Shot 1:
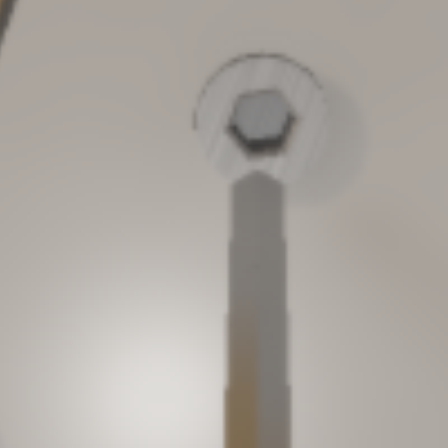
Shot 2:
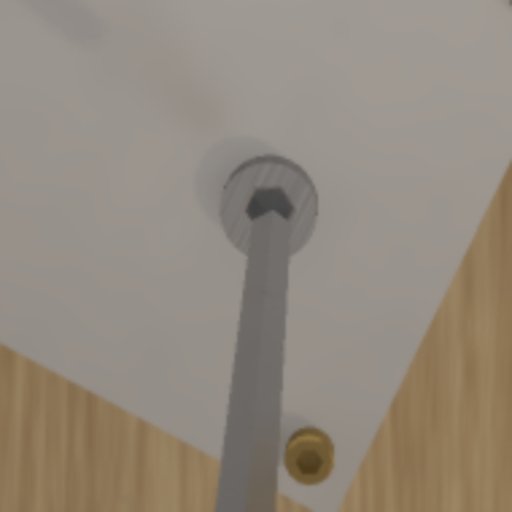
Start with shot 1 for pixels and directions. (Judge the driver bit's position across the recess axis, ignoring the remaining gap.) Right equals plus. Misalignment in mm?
-1 mm
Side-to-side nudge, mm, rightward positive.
1 mm
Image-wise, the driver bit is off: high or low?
Low
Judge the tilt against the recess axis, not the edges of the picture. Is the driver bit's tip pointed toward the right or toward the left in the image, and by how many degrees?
Toward the right, 3°
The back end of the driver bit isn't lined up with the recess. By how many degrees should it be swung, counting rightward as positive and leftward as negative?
+3°
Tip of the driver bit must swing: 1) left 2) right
1
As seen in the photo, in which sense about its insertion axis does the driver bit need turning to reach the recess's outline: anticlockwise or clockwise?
clockwise
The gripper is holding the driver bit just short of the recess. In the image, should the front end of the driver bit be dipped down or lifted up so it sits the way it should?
down
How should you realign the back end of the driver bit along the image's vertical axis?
Tilt it up
